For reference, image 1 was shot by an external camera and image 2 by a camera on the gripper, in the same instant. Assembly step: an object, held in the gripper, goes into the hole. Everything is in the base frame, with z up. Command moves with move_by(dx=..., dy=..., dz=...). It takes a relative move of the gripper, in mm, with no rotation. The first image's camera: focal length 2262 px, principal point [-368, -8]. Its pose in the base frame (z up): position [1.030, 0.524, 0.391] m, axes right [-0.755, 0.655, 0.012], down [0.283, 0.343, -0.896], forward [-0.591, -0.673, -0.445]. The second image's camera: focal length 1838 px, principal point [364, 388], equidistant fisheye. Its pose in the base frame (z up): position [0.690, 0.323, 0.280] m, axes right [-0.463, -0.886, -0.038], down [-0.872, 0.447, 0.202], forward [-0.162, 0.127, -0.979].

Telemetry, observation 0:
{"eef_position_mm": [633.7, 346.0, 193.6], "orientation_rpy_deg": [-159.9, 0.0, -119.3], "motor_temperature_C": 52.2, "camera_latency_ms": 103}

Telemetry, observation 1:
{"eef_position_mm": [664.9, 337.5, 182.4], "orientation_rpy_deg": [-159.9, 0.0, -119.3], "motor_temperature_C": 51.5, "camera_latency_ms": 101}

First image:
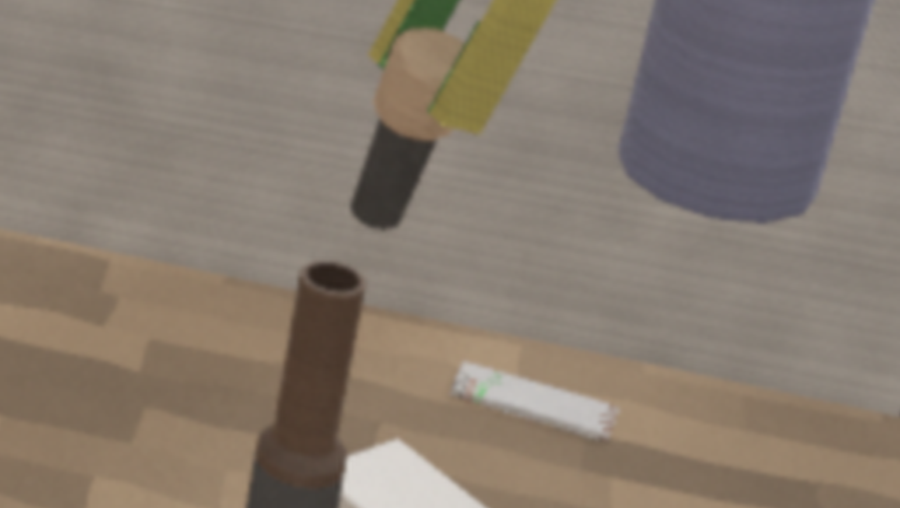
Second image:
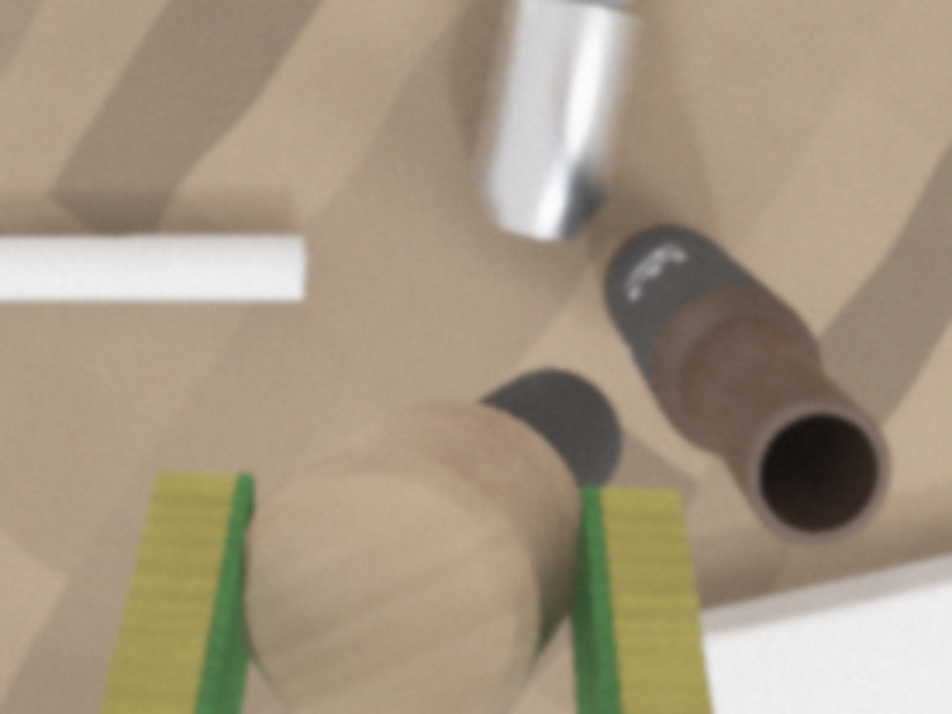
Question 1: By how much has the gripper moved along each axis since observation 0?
[31.2, -8.5, -11.2]
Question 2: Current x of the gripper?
664.9
